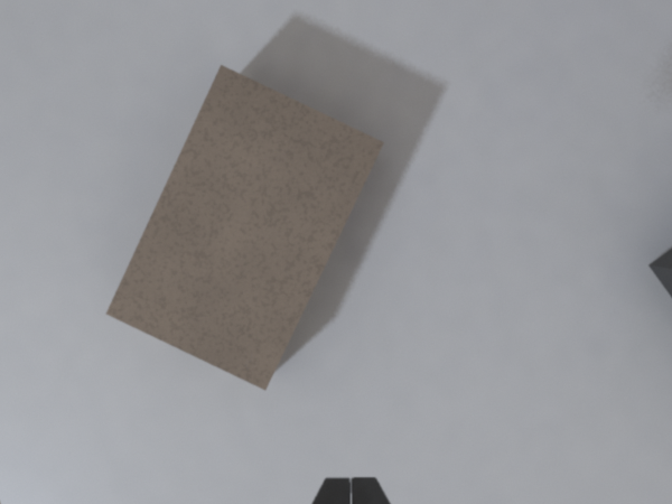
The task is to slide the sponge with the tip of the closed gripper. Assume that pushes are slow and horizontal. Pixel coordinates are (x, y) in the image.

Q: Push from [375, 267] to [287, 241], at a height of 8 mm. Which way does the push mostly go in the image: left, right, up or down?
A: left

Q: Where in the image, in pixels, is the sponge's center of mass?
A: [248, 228]

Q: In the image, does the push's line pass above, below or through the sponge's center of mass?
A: Through it

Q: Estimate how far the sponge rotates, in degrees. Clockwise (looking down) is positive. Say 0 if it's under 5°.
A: 0
